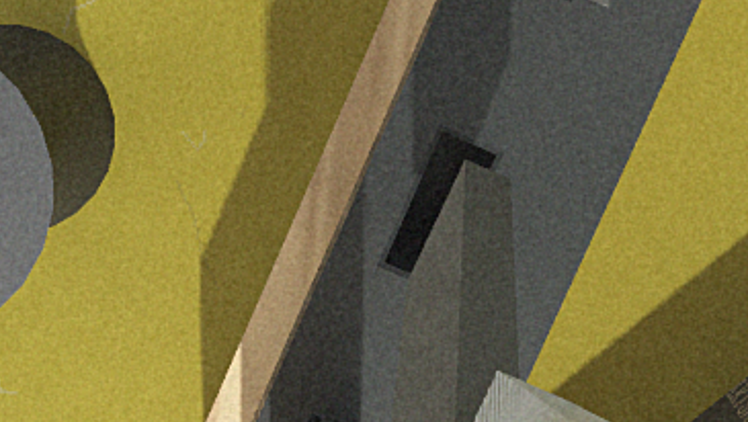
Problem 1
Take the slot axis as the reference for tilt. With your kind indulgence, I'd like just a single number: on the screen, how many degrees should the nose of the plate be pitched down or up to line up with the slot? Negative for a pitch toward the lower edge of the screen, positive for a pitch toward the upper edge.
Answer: -10°

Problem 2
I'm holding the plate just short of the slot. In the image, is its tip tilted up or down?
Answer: Up

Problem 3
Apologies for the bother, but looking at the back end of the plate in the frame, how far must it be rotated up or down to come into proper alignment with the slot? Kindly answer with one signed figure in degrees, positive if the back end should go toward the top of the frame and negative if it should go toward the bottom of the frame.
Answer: +10°

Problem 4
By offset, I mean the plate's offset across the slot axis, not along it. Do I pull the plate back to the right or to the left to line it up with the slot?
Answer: left
